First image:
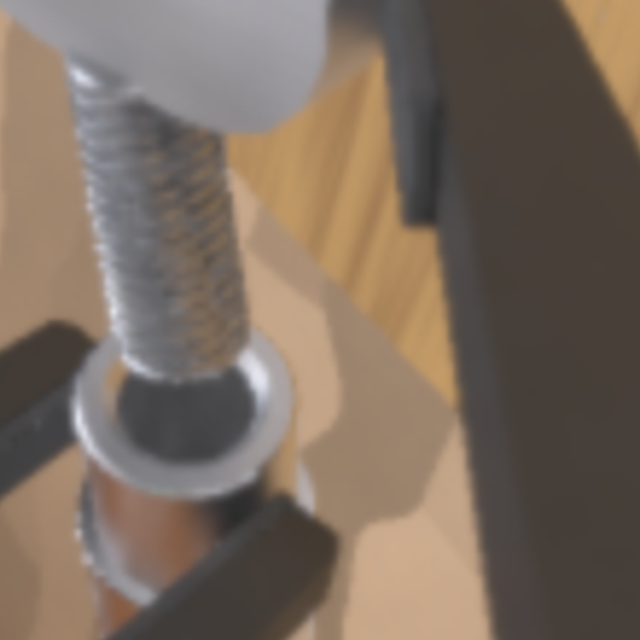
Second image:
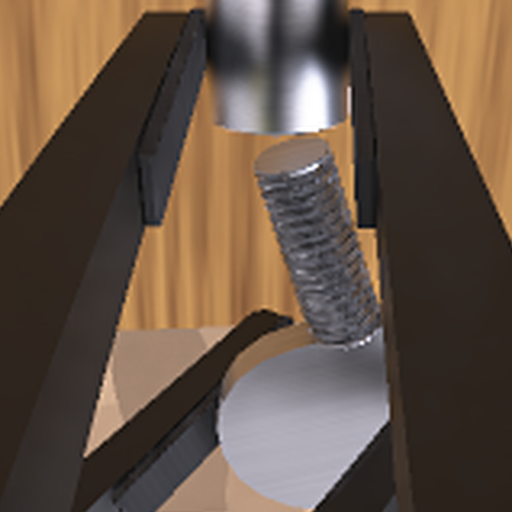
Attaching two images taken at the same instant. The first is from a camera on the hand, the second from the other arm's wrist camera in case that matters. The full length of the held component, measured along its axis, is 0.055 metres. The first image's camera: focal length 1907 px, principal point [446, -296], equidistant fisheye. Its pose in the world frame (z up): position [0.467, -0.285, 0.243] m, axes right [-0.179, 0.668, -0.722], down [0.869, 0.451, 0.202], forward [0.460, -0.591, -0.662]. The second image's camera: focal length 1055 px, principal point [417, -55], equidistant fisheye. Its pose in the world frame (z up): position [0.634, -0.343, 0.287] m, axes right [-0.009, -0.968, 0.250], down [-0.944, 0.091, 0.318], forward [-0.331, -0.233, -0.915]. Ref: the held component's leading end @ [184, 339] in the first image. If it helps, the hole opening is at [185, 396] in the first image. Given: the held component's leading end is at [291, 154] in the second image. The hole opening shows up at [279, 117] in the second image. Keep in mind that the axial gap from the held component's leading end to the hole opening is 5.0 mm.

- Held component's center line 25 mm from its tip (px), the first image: [139, 57]
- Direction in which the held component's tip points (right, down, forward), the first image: [0.04, 0.91, 0.41]
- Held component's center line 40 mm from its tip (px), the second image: [373, 408]
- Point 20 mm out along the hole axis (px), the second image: [283, 274]
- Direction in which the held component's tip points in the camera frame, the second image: [-0.23, -0.94, -0.26]
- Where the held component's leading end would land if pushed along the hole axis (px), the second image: [290, 113]
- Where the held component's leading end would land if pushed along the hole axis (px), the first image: [187, 373]
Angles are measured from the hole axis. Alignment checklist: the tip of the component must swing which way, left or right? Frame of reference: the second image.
right
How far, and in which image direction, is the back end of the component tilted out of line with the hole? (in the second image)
14° to the right
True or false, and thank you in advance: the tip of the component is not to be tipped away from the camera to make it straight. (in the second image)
False
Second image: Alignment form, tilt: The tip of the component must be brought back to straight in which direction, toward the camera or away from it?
The tip must be brought back 8° away from the camera.
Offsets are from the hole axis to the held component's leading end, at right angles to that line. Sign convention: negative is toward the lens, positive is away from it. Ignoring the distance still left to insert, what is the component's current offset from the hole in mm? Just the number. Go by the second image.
1.4
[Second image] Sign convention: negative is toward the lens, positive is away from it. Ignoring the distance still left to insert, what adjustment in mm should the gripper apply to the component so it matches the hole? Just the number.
-1.4
